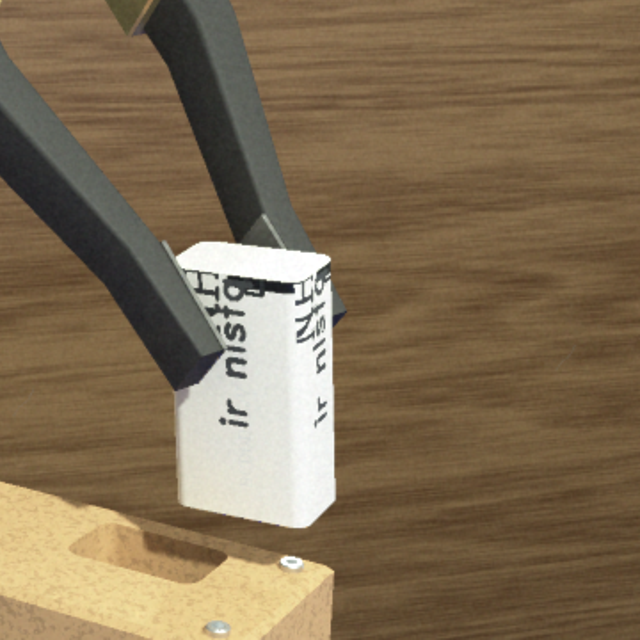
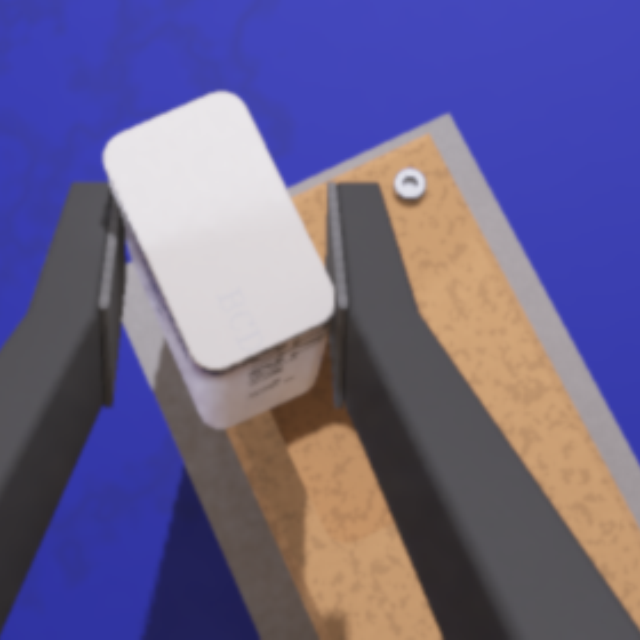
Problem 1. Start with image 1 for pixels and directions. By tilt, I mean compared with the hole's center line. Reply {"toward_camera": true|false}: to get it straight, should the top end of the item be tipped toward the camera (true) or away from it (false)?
{"toward_camera": false}
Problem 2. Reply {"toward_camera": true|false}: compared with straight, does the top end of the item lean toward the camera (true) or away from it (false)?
{"toward_camera": true}
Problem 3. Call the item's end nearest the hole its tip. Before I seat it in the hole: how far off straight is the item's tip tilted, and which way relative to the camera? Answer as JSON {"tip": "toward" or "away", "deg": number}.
{"tip": "away", "deg": 2.4}
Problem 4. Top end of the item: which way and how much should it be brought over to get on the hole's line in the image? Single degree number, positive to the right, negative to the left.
4.2°
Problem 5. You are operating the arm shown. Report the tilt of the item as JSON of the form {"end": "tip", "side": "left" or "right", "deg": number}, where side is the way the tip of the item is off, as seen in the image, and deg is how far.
{"end": "tip", "side": "right", "deg": 4.2}
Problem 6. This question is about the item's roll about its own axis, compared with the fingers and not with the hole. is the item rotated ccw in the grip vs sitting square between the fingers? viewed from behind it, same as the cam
yes
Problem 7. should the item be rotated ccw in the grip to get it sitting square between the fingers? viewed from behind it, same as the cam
no
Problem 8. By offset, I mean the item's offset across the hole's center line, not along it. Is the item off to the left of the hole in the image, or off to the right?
It's off to the right.
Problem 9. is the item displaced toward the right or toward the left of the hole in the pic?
toward the right
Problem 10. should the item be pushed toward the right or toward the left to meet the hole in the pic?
toward the left
